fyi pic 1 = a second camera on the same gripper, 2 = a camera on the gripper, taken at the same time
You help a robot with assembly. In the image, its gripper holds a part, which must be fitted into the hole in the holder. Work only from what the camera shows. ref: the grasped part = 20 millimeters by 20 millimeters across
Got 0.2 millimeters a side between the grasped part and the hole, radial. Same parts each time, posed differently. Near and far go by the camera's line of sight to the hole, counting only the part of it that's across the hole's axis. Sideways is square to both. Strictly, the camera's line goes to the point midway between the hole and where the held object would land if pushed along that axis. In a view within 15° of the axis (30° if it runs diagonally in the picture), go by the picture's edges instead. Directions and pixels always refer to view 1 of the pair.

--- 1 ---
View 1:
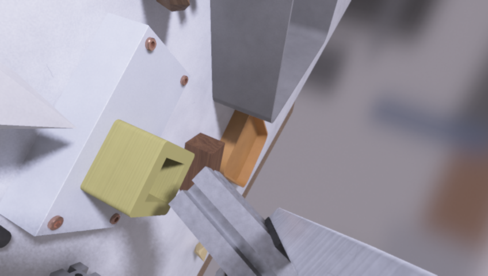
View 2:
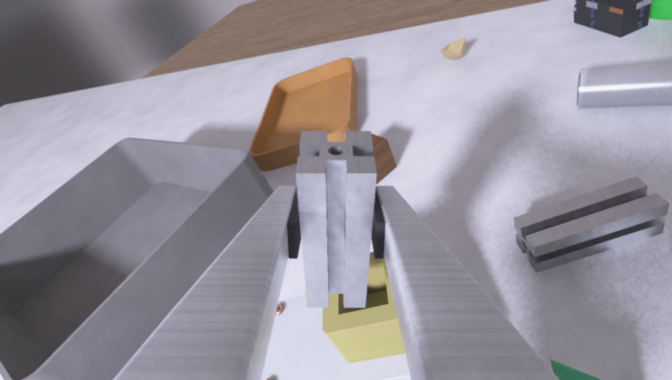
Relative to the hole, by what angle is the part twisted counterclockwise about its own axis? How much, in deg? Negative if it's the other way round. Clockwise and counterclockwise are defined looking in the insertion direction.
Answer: 0

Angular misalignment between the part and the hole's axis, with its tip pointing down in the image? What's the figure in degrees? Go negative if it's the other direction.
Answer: -21

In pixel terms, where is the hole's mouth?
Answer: (166, 181)

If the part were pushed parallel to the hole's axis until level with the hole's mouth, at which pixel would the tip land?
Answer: (162, 170)

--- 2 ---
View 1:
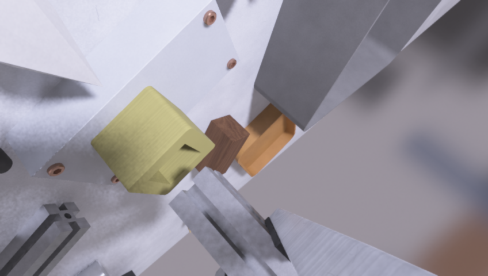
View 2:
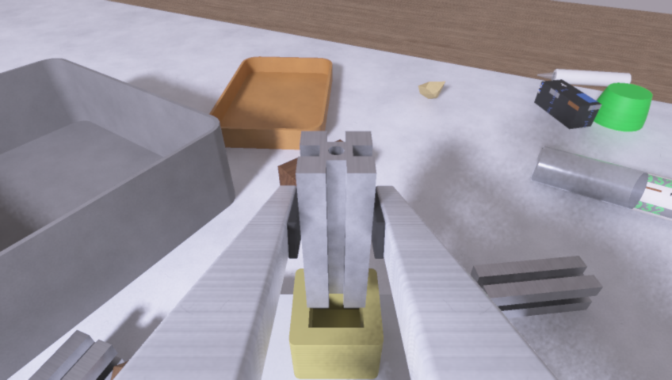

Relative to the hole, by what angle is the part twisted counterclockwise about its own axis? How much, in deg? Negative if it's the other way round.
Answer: 0

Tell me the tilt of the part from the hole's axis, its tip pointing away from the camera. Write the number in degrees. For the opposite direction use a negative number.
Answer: 0

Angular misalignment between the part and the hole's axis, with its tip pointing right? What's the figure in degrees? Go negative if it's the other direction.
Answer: 0

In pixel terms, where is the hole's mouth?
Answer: (177, 165)

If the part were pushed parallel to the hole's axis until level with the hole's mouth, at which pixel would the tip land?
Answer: (177, 165)

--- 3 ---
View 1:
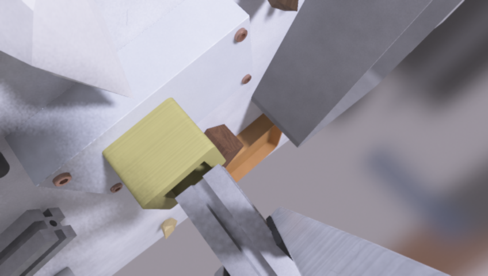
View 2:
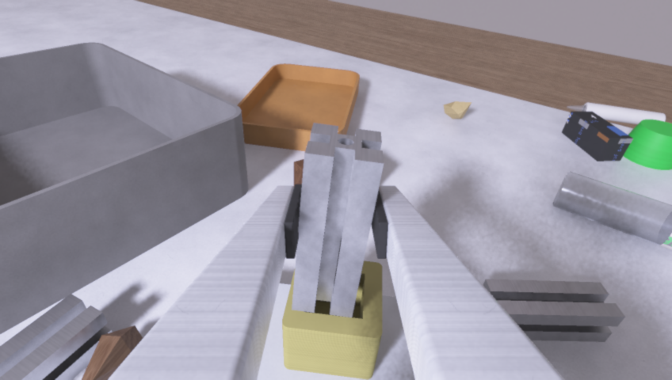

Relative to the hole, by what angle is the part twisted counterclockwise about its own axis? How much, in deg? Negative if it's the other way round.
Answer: 2

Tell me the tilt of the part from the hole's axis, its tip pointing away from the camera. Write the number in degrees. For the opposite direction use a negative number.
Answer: -5

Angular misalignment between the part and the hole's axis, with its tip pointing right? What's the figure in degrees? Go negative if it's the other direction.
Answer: 3

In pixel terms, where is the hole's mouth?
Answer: (190, 181)

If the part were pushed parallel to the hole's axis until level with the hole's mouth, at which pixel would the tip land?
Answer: (195, 173)

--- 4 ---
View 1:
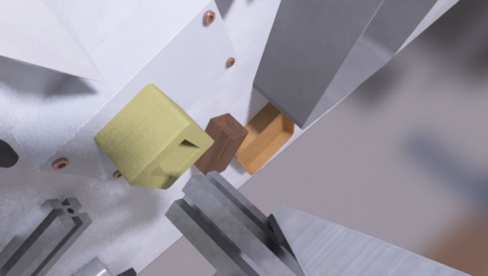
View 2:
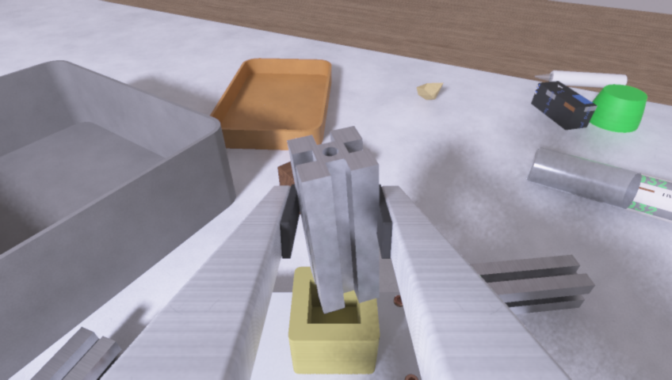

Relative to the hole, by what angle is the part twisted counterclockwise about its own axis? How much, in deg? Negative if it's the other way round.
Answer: 16

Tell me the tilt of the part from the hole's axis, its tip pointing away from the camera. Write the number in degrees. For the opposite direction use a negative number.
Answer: 1

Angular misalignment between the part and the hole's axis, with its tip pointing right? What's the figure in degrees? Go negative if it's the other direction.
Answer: -4

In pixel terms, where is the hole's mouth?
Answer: (177, 160)

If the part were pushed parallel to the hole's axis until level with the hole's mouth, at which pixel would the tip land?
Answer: (168, 165)

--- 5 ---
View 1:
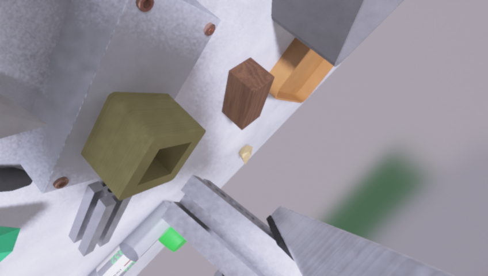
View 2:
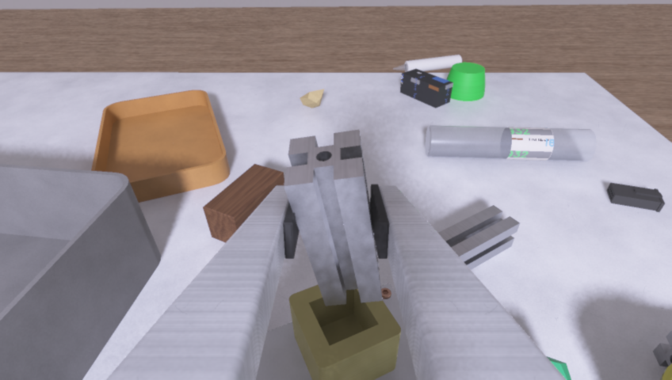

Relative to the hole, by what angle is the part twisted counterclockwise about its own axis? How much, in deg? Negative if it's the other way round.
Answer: -25

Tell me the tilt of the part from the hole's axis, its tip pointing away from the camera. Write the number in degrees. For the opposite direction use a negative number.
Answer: 7

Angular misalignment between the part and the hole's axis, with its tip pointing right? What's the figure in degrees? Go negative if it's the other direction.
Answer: -7

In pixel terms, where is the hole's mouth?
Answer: (165, 162)

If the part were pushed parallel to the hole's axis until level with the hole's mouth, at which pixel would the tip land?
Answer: (162, 170)
